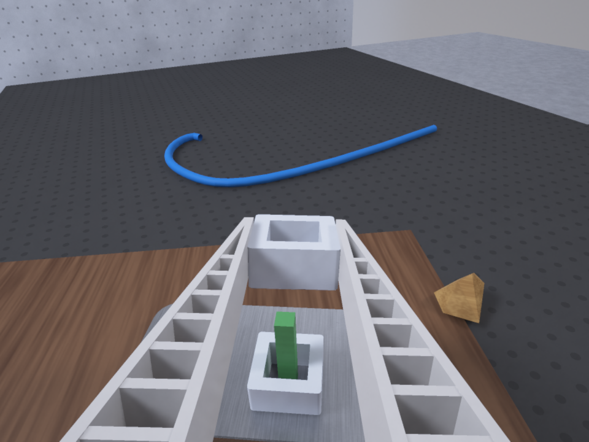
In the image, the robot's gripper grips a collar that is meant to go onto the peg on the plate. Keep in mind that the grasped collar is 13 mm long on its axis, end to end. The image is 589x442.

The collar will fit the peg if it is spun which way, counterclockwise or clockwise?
clockwise

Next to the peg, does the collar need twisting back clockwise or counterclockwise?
clockwise

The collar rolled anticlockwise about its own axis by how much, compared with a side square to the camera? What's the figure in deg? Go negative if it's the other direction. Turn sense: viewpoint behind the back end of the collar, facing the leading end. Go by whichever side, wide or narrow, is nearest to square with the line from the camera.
0

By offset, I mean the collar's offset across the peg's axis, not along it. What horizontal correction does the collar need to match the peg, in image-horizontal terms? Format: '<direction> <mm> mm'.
left 3.7 mm

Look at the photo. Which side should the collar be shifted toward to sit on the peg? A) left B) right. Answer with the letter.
A

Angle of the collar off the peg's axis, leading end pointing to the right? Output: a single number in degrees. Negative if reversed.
-4

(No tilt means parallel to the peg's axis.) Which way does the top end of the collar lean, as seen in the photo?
Right

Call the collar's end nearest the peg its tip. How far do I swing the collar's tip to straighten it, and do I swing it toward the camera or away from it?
11°, away from the camera

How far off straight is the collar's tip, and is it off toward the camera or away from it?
11°, toward the camera

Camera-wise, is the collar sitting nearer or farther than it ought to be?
farther
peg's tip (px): (284, 318)
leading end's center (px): (293, 268)
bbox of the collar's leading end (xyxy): [248, 249, 338, 291]
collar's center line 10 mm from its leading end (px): (294, 238)
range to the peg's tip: 13.9 cm
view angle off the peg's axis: 44 degrees
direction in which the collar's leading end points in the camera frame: [-0.02, 0.93, 0.37]

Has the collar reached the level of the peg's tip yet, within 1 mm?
no
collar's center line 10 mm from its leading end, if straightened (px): (292, 241)
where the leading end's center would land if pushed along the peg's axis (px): (295, 315)
